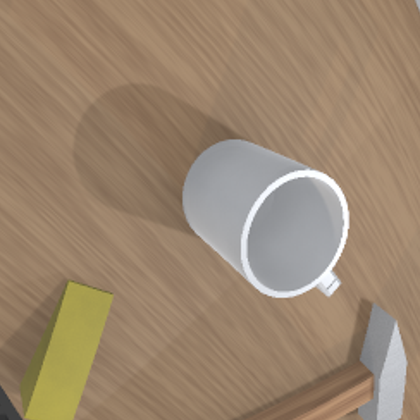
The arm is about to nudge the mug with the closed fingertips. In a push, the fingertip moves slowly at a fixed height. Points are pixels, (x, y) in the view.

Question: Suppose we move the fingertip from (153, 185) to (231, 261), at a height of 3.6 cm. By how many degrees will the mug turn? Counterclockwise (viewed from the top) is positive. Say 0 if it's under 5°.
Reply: 37
